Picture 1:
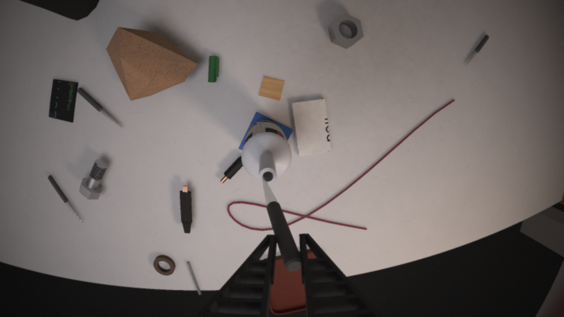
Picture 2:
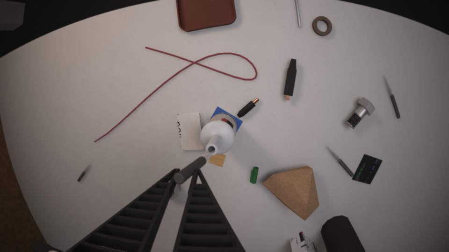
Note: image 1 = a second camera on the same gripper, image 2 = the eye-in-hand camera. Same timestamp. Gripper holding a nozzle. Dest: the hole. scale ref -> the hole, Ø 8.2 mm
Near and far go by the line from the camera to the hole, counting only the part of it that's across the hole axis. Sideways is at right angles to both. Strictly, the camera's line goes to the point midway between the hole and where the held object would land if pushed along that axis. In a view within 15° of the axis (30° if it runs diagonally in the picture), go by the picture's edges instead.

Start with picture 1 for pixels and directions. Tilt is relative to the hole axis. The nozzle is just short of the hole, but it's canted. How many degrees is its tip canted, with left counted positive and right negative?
+8°

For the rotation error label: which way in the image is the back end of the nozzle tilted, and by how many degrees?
Right, 8°

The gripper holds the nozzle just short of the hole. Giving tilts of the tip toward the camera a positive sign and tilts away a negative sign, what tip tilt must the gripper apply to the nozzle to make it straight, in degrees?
-5°

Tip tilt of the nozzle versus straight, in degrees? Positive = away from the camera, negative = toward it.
-5°

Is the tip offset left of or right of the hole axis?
Left

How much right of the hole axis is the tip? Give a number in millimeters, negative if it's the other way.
-3.8
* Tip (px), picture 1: [262, 176]
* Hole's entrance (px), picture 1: [267, 176]
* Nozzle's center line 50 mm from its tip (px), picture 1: [275, 213]
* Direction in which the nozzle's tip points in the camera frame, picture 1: [-0.21, -0.35, 0.91]
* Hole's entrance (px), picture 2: [211, 149]
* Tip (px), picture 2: [214, 150]
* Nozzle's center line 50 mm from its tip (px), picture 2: [199, 162]
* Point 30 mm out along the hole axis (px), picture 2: [207, 158]
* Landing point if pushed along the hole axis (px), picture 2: [214, 150]
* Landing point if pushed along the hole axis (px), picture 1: [262, 175]
